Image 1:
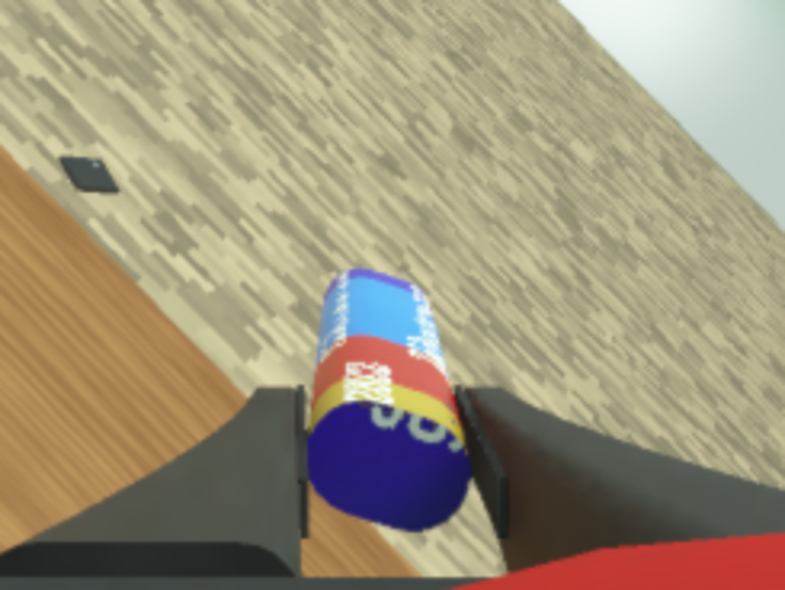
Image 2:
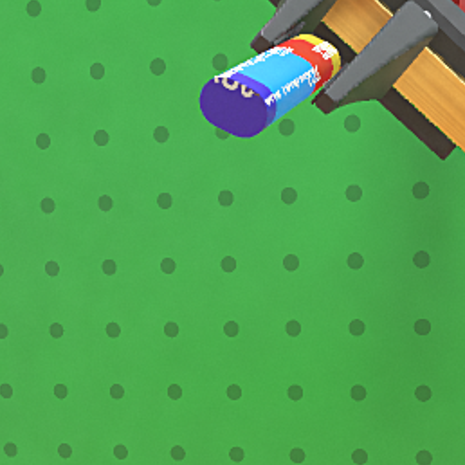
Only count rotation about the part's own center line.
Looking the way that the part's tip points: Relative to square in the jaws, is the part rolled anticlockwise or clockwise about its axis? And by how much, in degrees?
17° clockwise
